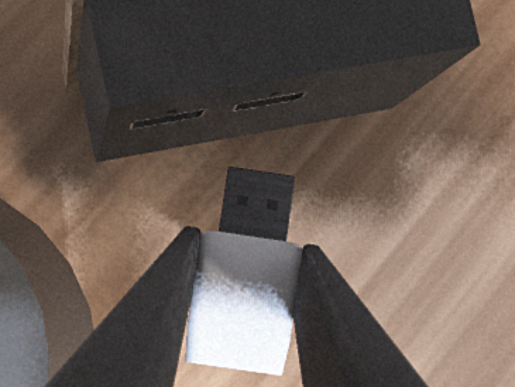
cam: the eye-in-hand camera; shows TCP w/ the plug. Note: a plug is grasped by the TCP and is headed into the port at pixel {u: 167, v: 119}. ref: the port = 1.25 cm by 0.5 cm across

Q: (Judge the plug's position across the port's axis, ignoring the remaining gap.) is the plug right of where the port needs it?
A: yes
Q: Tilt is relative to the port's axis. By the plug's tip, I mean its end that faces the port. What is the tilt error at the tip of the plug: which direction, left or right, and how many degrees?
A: Right, 21°
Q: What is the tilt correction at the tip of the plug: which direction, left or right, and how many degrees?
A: Left, 21°
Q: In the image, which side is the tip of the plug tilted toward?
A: Right
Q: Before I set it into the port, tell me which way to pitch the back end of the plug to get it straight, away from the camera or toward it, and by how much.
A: Away from the camera by 4°
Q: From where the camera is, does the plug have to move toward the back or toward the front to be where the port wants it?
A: front
